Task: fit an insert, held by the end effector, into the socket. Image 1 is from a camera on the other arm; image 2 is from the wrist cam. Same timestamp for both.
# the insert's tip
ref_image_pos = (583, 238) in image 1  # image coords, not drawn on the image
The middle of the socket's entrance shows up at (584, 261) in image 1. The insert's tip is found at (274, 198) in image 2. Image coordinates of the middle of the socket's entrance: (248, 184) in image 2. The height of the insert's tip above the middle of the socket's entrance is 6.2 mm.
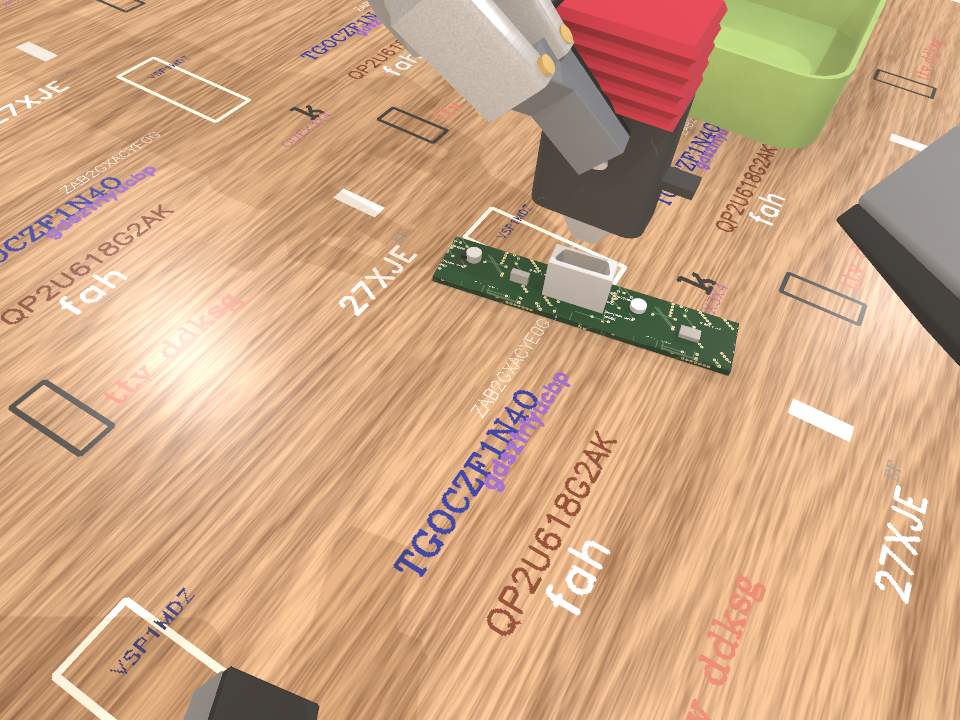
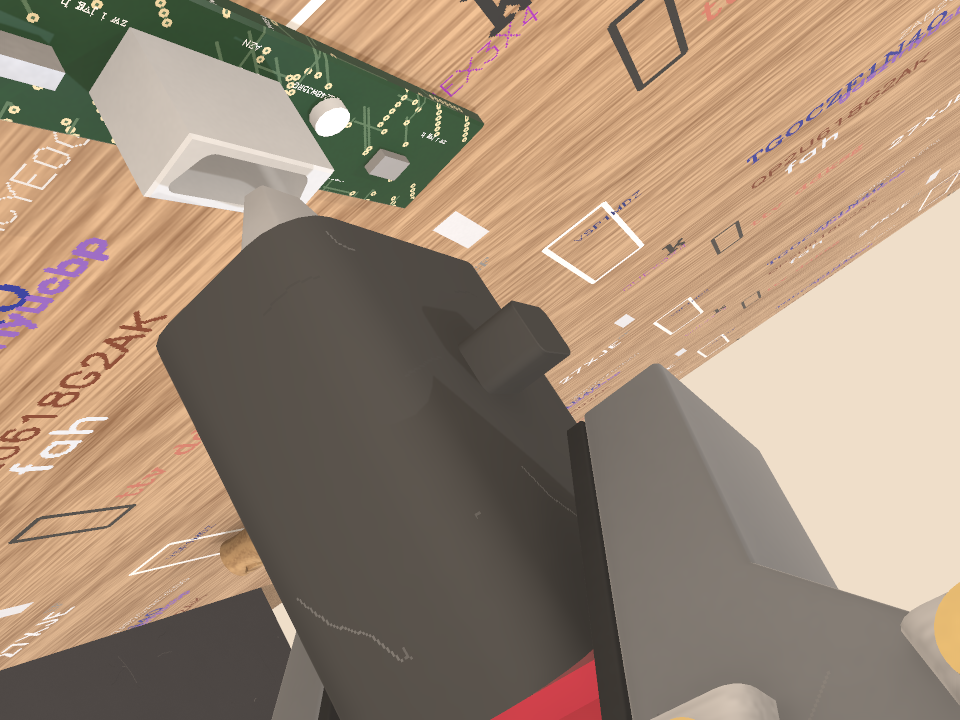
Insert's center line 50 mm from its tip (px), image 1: (617, 104)
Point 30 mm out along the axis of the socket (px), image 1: (602, 190)
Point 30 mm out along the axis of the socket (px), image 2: (366, 389)
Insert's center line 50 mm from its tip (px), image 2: (507, 593)
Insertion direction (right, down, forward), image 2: [-0.52, -0.81, 0.27]
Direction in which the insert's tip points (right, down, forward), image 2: [-0.52, -0.81, 0.27]
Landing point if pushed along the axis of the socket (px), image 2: (250, 157)
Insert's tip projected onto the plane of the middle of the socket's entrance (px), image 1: (580, 252)
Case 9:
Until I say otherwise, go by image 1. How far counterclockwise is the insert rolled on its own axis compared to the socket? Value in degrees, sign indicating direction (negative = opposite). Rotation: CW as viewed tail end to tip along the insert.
-7
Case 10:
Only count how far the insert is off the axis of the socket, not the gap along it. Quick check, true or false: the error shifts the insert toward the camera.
False
